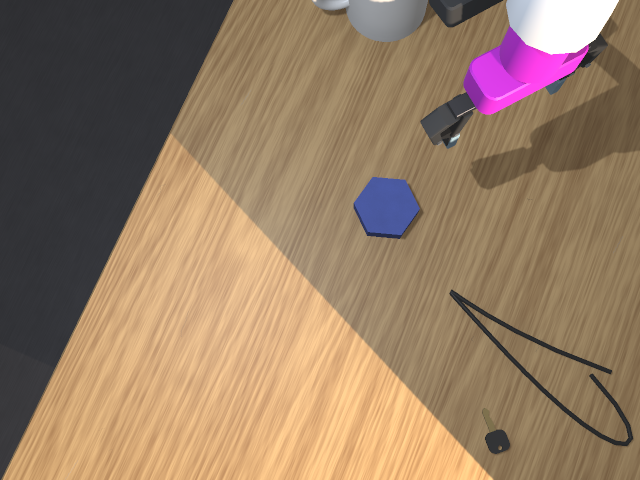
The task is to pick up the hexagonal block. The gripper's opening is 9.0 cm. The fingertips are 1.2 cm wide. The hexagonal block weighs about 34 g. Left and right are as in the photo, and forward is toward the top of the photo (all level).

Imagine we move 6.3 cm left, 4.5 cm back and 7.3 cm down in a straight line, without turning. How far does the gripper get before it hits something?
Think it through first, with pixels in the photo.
Path of the gripper's tip: (498, 112) to (414, 189)
Height above the table: 10.6 cm to 3.3 cm
Nothing is in the way.
Answer: All the way
